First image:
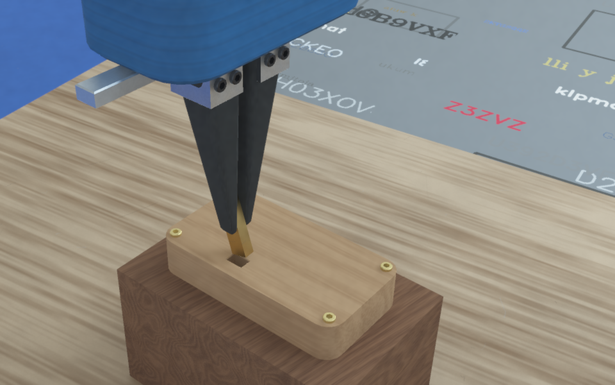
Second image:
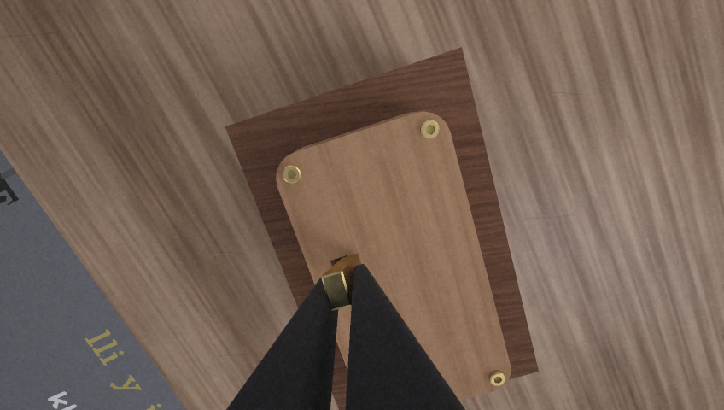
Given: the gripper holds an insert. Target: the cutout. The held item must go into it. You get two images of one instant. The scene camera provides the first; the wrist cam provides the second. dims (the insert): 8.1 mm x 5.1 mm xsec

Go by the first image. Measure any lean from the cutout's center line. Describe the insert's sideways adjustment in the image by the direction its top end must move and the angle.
Right, 13°
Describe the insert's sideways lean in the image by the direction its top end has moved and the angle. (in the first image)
Left, 13°
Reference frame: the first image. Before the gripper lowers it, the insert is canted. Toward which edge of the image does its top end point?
Left
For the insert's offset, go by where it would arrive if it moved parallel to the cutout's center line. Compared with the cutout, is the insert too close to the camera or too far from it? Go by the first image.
Too far
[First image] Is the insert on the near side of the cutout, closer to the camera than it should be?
No
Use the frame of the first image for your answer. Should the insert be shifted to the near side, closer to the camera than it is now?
Yes
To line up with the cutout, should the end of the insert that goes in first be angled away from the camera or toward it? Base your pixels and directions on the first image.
away
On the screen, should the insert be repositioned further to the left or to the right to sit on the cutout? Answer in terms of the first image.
It should be repositioned further to the left.
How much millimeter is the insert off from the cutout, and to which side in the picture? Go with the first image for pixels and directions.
2.3 mm to the right
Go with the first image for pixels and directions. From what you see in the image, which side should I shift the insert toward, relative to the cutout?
The left
